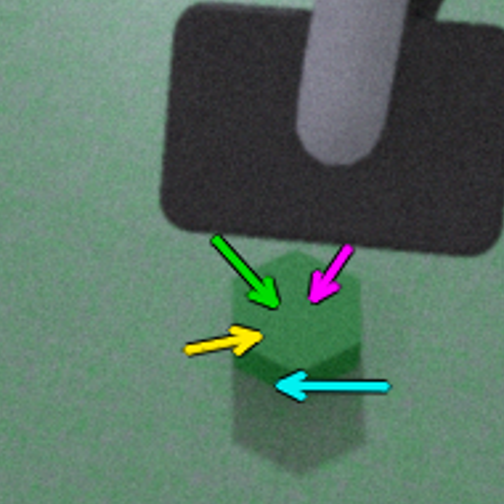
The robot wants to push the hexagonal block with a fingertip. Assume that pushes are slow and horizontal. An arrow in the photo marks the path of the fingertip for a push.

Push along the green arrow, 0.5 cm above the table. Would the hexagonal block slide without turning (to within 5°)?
Yes
